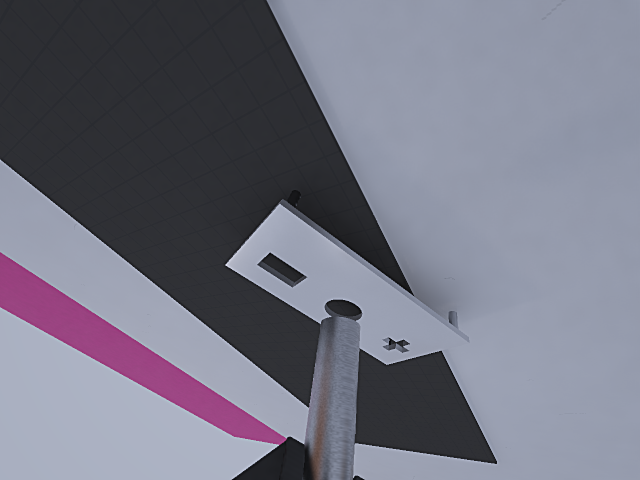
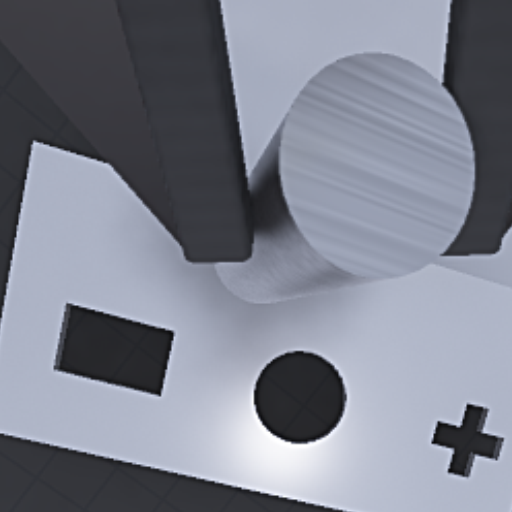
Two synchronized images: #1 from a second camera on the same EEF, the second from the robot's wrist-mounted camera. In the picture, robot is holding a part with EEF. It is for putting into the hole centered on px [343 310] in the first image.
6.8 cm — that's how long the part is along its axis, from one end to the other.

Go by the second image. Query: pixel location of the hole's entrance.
(300, 398)
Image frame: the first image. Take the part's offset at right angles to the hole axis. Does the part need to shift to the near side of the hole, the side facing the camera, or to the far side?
far
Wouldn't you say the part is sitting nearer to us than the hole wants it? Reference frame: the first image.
Yes
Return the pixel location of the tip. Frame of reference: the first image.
(340, 325)
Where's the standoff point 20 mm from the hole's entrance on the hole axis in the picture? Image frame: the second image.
(307, 402)
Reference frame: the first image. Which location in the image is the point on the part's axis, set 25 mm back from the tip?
(335, 384)
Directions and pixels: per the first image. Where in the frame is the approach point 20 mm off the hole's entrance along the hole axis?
(336, 341)
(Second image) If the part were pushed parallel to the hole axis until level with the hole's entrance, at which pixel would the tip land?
(259, 275)
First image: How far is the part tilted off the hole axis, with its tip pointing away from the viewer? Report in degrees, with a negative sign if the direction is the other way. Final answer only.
-6
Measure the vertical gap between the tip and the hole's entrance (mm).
26.6
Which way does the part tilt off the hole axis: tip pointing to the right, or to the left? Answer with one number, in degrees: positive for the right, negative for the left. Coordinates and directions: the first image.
-7
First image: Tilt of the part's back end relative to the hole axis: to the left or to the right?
right
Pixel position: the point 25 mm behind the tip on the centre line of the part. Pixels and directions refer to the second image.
(285, 237)
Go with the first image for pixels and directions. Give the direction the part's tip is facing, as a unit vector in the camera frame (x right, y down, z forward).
[0.12, -0.77, 0.62]
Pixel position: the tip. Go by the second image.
(260, 255)
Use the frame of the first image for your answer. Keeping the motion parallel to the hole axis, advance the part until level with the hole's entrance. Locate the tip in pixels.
(350, 280)
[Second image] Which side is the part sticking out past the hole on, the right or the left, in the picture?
left
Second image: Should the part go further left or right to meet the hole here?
right
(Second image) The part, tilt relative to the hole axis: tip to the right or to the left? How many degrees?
9 degrees left
